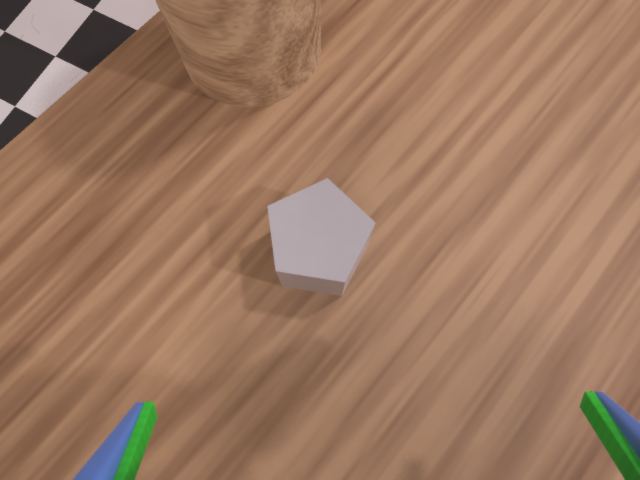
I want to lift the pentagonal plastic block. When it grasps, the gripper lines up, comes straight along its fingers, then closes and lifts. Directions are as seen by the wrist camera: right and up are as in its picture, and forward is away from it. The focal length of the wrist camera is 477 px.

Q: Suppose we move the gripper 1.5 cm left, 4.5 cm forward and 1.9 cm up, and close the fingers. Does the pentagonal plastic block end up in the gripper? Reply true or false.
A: false

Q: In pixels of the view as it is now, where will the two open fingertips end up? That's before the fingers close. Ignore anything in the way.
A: (159, 300) and (459, 293)

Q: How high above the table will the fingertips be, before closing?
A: 2.1 cm

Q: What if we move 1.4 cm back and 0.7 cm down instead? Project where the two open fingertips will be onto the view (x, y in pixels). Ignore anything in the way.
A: (132, 467) and (619, 456)

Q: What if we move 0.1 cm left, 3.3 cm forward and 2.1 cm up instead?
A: (192, 299) and (518, 291)

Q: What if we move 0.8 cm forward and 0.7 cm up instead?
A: (167, 366) and (562, 356)

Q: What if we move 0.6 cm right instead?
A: (181, 409) and (606, 399)
